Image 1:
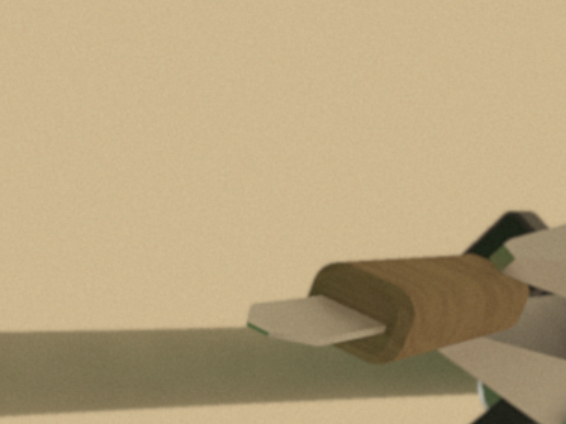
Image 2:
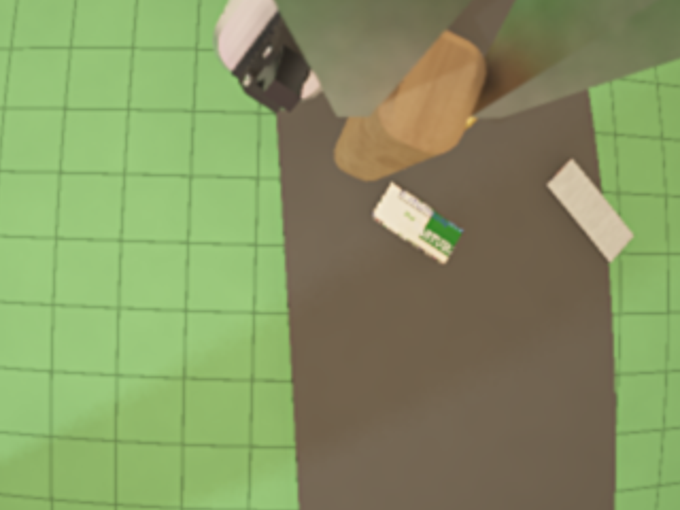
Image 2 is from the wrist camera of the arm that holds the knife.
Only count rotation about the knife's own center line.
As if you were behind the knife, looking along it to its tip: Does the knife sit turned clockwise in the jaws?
yes
